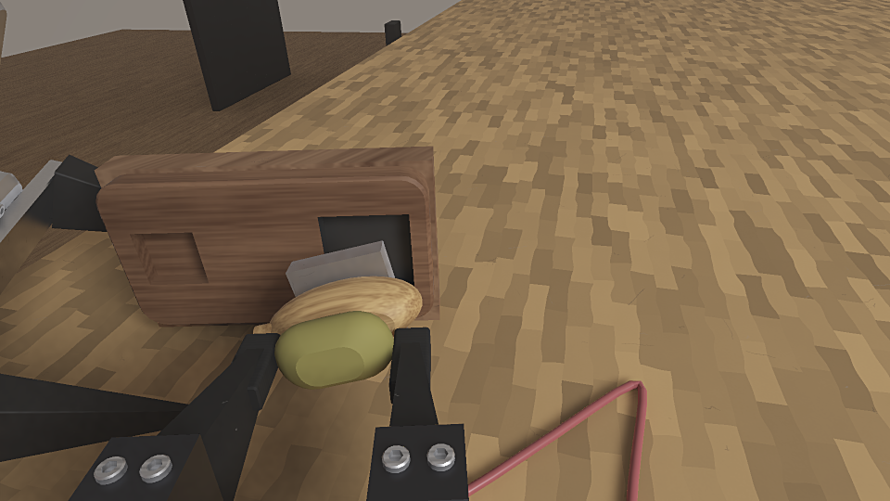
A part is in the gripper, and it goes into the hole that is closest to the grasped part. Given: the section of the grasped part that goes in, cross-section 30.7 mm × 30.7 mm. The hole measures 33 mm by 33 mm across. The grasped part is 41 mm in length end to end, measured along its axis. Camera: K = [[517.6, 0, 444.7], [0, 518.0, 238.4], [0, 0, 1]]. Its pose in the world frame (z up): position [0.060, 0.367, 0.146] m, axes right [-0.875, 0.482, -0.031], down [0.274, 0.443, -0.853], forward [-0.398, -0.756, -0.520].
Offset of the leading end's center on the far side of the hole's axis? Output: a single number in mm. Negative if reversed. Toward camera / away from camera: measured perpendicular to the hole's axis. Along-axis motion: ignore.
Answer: 0
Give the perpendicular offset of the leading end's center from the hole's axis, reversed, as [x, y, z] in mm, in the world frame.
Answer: [-2.0, 1.1, -1.0]
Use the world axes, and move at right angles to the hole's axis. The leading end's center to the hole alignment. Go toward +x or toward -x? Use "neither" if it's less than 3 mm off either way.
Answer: neither
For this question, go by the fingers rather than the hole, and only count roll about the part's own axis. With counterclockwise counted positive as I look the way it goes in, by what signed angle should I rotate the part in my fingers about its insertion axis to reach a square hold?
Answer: -12°
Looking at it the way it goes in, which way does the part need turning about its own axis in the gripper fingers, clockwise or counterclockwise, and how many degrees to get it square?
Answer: 12° clockwise
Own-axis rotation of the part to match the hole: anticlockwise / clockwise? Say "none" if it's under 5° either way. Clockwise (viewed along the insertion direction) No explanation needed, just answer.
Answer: clockwise
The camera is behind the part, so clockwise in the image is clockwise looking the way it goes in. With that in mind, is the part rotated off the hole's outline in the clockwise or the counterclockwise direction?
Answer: It's rotated off in the counterclockwise direction.
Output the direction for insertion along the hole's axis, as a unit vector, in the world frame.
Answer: [-0.48, -0.88, 0.00]
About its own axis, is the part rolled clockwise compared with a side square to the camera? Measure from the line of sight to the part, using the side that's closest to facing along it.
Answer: no
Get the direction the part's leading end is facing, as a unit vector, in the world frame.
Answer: [-0.46, -0.88, -0.12]
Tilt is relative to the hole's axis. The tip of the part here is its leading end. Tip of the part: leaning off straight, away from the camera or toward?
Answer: Away
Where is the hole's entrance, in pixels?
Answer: [368, 254]
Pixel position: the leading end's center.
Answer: [352, 288]
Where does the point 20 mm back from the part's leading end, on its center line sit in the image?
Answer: [343, 322]
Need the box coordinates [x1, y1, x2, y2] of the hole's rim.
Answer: [317, 214, 414, 290]
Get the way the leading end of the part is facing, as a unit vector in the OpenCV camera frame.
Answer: [-0.02, -0.41, 0.91]
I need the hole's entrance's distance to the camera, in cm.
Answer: 19.7 cm
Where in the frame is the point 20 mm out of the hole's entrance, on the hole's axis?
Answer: [360, 286]
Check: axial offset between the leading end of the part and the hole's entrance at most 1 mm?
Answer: no
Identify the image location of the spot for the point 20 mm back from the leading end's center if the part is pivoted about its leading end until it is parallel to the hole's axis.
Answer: [342, 328]
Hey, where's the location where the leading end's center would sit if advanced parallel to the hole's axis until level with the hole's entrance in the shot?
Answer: [361, 252]
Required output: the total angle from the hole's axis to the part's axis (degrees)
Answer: 7°
